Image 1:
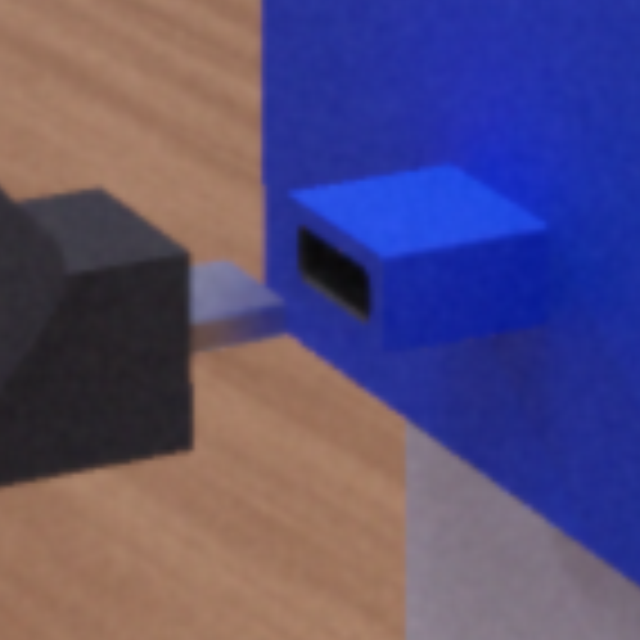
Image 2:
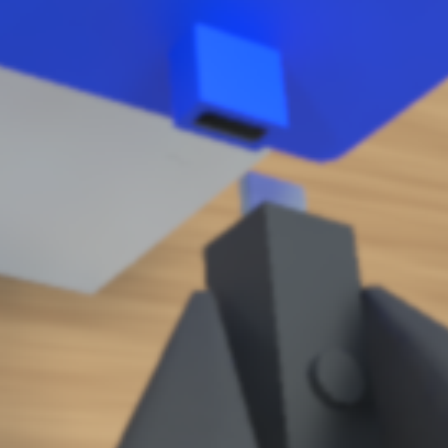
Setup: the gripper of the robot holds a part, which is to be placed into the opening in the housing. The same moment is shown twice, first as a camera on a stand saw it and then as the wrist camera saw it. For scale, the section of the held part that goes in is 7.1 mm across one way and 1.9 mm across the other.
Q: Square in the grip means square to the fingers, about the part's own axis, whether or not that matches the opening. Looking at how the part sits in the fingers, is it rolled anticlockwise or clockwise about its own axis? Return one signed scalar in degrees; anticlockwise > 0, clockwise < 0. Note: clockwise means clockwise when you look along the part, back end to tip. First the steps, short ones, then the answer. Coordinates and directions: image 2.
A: Across its tip, its midline runs from (242, 174) to (300, 191)
Square in the fingers, that would run from (235, 183) to (307, 182)
So it's rolled about 30° clockwise
Final answer: -30
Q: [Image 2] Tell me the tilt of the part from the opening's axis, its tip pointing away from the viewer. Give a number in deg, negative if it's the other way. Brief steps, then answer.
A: Tip at (271, 183)
20 mm back along its center line: (290, 370)
If it were straight, that would be at (291, 370)
The difference has a component of 0.3 px toward the viewer
At about 4.08 px/mm, that's 0.3 / 4.08 = 0.1 mm
Its back end leans asin(0.1 / 20) = 0° that way
Final answer: 0
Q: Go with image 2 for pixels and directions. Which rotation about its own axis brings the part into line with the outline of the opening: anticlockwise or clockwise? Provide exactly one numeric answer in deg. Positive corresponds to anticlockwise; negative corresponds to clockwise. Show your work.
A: Across its tip, its midline runs from (242, 174) to (300, 191)
Matched to the opening, that would run from (242, 174) to (300, 191)
So it's rolled about 0°
Final answer: 0
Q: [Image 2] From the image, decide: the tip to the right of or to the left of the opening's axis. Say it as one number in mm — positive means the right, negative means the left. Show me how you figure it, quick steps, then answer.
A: Tip at (271, 183), opening at (230, 127)
Gap along the axis ≈ 6.2 mm
Pushed straight in, it lands at (265, 131)
Its miss has a component of 34.8 px to the right
Scale that way ≈ 9.89 px/mm
Offset = 34.8 / 9.89 = 3.5 mm
Final answer: 3.5
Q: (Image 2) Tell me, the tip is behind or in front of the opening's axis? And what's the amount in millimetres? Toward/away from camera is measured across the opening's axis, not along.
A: 1.4 mm behind
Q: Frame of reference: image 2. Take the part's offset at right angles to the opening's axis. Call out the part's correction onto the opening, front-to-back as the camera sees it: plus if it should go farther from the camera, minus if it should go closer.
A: -1.4 mm
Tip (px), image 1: (256, 297)
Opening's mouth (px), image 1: (333, 274)
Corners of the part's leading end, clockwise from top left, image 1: (225, 257), (288, 302), (288, 338), (226, 293)
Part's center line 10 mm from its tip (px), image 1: (73, 330)
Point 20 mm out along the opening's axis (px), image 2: (246, 306)
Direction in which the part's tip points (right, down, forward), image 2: [-0.01, -0.86, 0.51]
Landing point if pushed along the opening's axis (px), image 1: (366, 277)
